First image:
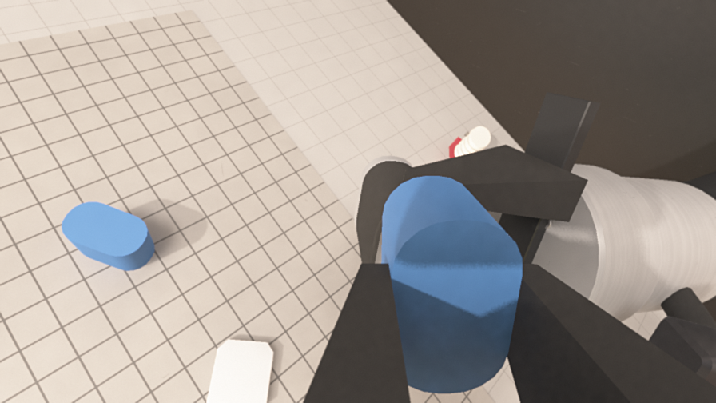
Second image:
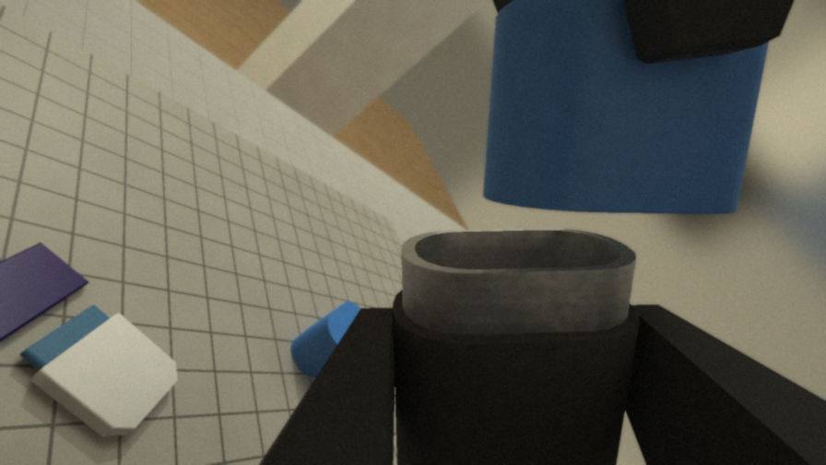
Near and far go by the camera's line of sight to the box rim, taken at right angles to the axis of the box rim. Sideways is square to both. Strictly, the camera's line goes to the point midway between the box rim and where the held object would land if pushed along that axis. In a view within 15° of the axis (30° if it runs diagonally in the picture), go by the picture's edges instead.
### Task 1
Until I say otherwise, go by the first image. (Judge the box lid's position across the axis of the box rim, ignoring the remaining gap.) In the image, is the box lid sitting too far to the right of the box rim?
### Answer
Yes
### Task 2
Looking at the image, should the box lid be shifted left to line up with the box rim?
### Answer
Yes
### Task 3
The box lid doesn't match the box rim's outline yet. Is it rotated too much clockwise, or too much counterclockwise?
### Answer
It's rotated too much counterclockwise.
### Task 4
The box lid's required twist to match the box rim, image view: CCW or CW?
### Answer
CW
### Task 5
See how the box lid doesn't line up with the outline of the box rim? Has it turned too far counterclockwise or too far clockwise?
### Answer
counterclockwise
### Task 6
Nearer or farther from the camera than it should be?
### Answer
nearer
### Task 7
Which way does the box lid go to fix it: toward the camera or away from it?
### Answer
Away from the camera, 16.0 mm.
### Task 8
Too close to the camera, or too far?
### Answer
Too close.
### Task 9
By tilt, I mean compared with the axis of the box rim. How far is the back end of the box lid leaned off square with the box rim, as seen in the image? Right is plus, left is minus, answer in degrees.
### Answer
-3°
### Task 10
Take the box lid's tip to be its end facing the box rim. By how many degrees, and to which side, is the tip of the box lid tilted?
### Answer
3° to the right
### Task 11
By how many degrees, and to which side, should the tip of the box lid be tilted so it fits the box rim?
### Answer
3° to the left
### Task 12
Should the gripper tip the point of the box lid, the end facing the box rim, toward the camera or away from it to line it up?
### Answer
Toward the camera
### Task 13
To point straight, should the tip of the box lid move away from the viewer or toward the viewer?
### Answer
toward
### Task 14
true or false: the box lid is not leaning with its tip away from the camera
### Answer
false
